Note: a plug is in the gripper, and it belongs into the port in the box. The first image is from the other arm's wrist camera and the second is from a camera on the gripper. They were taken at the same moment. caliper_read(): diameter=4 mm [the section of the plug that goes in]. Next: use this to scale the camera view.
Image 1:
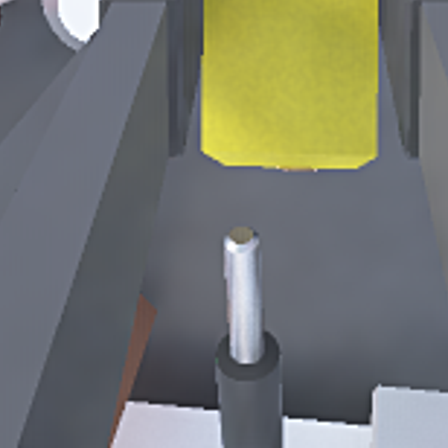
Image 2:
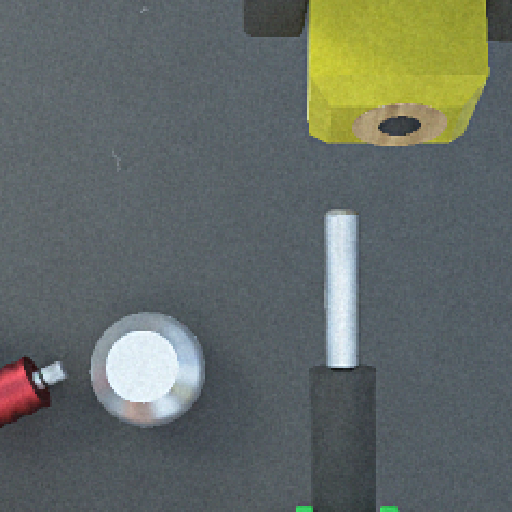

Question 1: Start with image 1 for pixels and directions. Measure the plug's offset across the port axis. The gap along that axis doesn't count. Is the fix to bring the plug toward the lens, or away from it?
Toward the lens, 0.9 mm.
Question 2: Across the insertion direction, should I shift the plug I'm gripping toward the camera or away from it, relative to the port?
I should shift it toward the camera.
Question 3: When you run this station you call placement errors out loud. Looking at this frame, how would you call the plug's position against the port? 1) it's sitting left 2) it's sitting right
1
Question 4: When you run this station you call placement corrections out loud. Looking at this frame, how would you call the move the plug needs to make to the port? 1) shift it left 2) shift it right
2
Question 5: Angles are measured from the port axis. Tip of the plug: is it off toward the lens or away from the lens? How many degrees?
Toward the lens, 21°
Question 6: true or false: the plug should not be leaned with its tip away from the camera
false
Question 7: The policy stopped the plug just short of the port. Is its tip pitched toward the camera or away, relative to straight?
Its tip is pitched toward the camera.
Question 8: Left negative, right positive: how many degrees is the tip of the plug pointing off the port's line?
-2°
